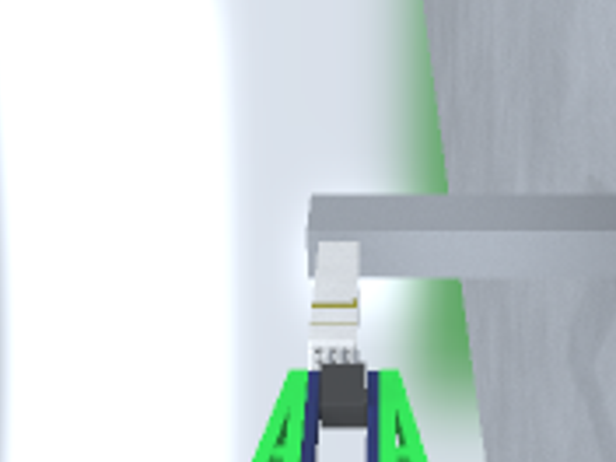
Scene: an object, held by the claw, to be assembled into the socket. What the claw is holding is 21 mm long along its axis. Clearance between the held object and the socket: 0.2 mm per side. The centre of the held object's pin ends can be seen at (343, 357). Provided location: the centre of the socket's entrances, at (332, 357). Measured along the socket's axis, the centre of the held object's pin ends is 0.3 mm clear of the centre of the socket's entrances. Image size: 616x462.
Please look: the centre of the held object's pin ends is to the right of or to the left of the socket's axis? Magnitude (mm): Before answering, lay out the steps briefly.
Tip at (343, 357), socket at (332, 357)
Gap along the axis ≈ 0.3 mm
Pushed straight in, it lands at (343, 356)
Its miss has a component of 10.9 px to the right
Scale that way ≈ 4.99 px/mm
Offset = 10.9 / 4.99 = 2.2 mm
Final answer: 2.2 mm right
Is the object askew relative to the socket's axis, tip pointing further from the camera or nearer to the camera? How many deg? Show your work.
Tip at (343, 357)
20 mm back along its center line: (343, 414)
If it were straight, that would be at (340, 417)
The difference has a component of 2.6 px nearer to the camera
At about 4.37 px/mm, that's 2.6 / 4.37 = 0.6 mm
Its tail end leans asin(0.6 / 20) = 2° that way, so its tip points further from the camera
Final answer: 2° further
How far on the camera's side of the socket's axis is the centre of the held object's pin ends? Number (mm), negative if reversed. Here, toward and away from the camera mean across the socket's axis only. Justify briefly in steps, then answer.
Tip at (343, 357), socket at (332, 357)
Gap along the axis ≈ 0.3 mm
Pushed straight in, it lands at (343, 356)
Its miss has a component of 1.5 px nearer to the camera
Scale that way ≈ 4.16 px/mm
Offset = 1.5 / 4.16 = 0.4 mm
Final answer: 0.4
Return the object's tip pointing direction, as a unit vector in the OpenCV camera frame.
[-0.03, -0.53, 0.85]
